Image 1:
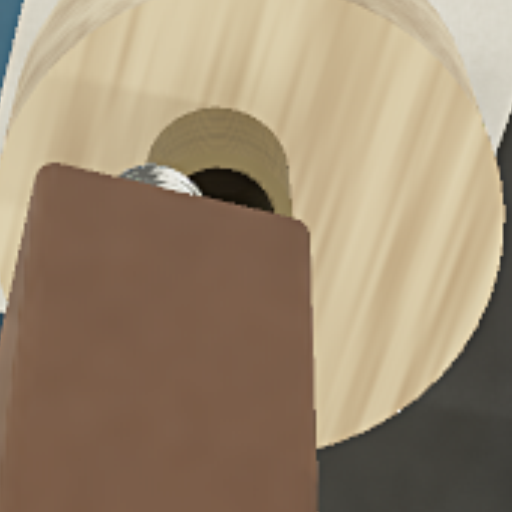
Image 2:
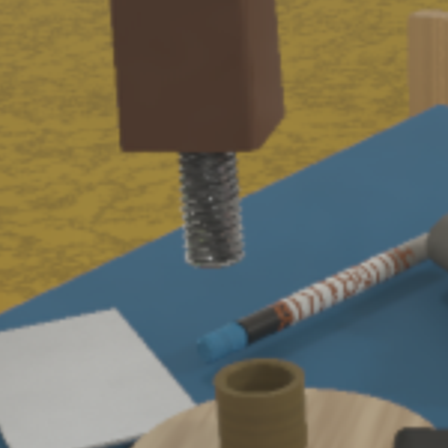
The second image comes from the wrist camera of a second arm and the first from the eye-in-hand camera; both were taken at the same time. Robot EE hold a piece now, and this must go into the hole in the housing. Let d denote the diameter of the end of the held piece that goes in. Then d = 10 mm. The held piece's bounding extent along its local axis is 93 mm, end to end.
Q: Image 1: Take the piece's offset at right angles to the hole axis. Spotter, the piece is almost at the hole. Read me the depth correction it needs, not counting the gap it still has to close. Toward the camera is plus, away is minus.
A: -8.5 mm
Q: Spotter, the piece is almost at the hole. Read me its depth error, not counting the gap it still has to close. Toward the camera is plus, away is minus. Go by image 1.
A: +8.5 mm
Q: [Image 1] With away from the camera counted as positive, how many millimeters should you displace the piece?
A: 8.5 mm
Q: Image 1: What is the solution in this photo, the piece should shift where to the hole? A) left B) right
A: B
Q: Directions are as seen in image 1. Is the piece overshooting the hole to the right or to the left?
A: left
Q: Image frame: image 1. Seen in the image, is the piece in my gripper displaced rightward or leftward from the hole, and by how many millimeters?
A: Leftward, 6.2 mm
